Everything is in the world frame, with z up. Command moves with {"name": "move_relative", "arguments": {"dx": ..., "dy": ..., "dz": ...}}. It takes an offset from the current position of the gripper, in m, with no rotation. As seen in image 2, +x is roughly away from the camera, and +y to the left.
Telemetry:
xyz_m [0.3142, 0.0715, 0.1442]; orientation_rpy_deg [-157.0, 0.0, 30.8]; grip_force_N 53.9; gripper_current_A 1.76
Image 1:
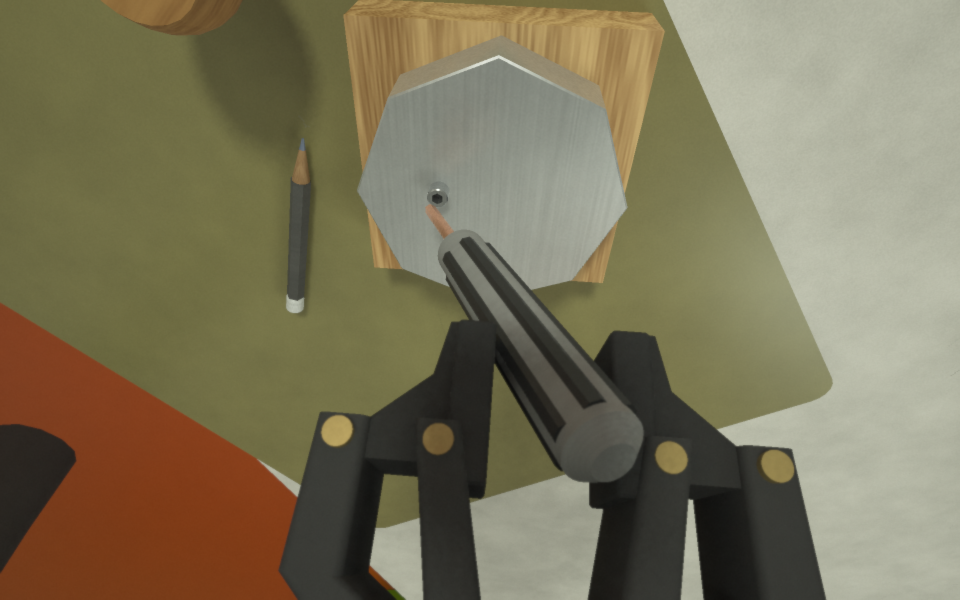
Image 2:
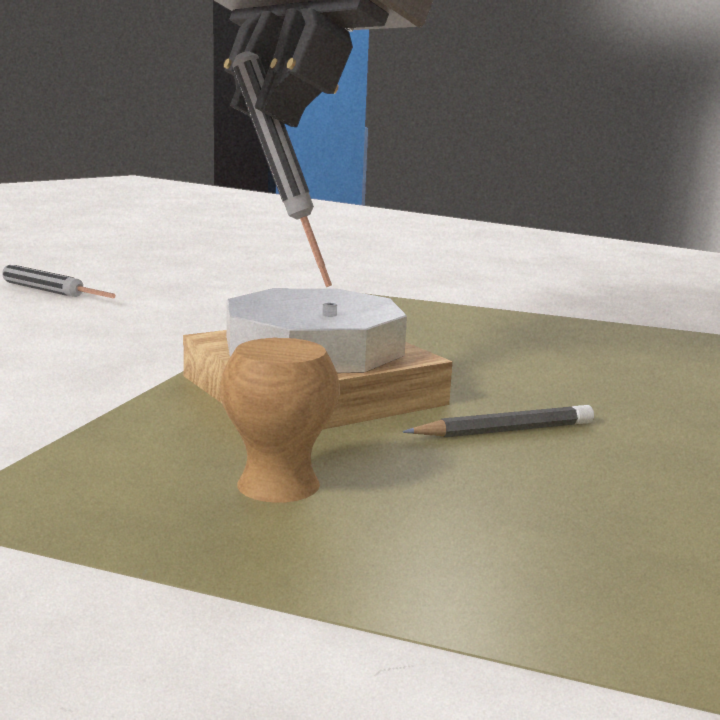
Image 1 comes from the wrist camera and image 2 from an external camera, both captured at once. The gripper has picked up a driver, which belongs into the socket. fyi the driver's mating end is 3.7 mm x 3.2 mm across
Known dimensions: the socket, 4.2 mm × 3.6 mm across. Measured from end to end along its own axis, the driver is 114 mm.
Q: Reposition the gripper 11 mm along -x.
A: {"name": "move_relative", "arguments": {"dx": -0.0110, "dy": 0.0000, "dz": 0.0000}}
